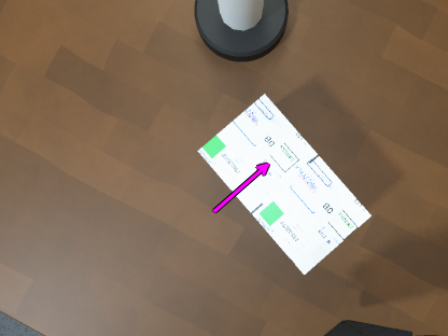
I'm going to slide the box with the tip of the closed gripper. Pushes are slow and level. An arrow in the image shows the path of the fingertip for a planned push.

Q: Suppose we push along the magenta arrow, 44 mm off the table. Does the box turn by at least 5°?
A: Yes
